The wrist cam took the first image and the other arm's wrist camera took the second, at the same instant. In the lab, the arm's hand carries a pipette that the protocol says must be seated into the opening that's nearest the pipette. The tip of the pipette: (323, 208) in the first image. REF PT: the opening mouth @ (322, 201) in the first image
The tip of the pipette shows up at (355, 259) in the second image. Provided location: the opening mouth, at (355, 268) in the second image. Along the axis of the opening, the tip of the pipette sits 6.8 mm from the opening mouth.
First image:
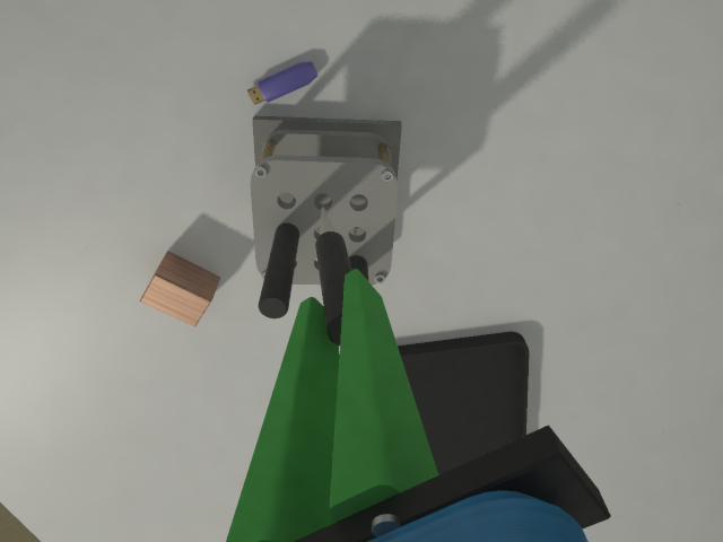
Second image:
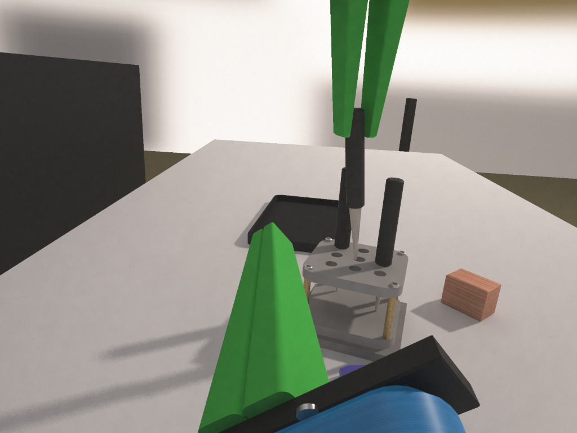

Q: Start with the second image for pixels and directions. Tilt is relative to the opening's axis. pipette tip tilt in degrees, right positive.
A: 7

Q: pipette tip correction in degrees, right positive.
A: -7

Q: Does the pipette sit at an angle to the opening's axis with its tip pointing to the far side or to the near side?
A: far side

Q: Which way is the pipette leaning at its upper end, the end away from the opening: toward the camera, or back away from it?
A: Toward the camera

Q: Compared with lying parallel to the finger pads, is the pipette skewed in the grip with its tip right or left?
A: right

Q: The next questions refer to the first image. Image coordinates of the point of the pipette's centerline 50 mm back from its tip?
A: (332, 255)

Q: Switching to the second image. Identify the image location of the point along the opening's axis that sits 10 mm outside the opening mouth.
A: (356, 255)

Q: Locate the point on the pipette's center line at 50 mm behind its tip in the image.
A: (355, 190)

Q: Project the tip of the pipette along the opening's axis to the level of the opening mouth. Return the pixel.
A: (354, 268)

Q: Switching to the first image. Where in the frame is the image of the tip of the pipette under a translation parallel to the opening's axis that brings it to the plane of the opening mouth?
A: (323, 202)
